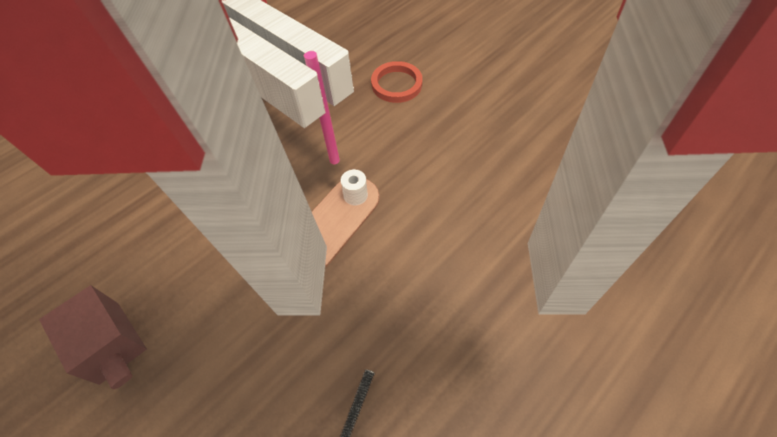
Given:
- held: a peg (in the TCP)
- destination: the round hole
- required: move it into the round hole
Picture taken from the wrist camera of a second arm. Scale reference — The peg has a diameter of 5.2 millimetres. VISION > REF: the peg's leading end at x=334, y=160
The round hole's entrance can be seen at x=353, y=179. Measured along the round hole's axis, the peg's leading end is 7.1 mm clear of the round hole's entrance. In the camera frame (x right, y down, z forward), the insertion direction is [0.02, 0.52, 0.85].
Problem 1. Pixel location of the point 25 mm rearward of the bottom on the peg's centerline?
x=326, y=125

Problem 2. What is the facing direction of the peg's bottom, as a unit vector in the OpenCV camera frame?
[0.06, 0.55, 0.83]

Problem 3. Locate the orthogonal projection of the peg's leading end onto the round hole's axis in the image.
x=352, y=170

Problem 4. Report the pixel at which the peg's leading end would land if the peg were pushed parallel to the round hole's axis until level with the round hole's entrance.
x=336, y=168

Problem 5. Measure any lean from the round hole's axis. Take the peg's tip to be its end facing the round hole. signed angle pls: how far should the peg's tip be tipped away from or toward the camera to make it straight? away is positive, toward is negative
+2°

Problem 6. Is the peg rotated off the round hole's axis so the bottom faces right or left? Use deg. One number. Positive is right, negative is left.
1

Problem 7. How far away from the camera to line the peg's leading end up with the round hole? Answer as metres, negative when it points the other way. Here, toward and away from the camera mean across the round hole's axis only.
-0.008

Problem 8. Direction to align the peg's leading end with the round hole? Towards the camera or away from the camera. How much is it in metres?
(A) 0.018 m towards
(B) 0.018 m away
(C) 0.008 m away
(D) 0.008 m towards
D
